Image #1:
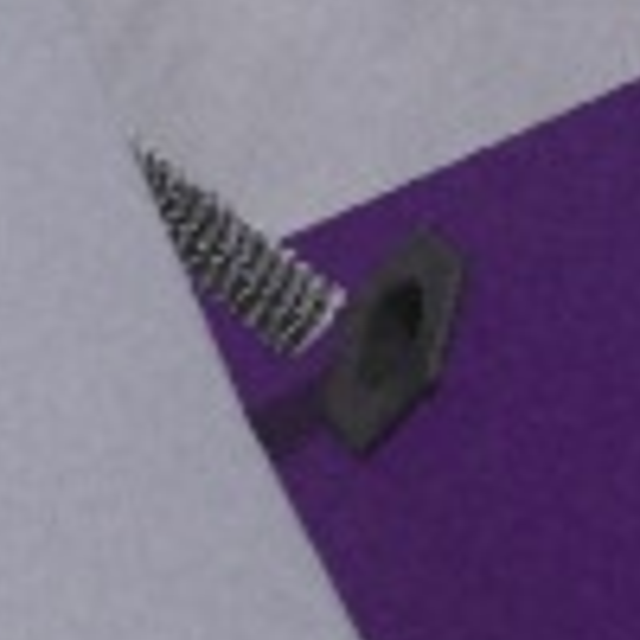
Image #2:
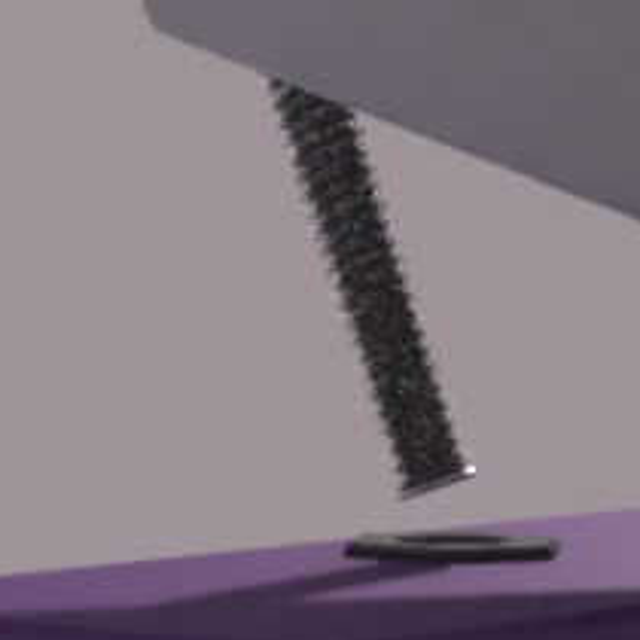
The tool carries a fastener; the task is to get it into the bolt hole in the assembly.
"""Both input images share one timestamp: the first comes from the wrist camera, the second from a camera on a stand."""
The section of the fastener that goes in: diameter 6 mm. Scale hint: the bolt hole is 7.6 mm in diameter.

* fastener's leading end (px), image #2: (438,488)
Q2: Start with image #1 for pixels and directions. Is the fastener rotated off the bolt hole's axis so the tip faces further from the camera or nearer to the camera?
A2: nearer
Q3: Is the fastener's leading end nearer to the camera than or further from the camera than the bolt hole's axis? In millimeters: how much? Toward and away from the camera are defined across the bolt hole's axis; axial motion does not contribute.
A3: 2.1 mm further
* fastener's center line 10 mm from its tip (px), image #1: (200,234)
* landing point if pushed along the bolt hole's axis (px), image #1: (365,348)
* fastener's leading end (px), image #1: (319,327)
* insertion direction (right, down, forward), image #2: [0.00, 0.99, 0.14]
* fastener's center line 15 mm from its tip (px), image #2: (370,281)
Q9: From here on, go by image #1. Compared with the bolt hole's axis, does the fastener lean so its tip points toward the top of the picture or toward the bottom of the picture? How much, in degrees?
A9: 13° down
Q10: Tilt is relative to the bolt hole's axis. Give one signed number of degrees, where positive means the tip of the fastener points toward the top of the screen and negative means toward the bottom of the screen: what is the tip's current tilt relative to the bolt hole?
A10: -13
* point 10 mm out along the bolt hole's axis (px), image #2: (454,395)
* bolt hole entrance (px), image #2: (452,539)
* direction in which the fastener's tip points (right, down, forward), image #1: [0.79, 0.61, -0.04]
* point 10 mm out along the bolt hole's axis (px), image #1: (257,277)
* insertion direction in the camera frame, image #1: [0.88, 0.42, 0.21]
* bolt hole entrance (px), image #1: (385,336)
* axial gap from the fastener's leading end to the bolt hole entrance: 3.7 mm
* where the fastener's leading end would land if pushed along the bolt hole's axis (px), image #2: (437,542)
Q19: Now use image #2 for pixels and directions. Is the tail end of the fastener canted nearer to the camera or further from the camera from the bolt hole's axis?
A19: further
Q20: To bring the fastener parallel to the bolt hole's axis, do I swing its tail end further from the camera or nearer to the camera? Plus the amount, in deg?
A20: 4° nearer
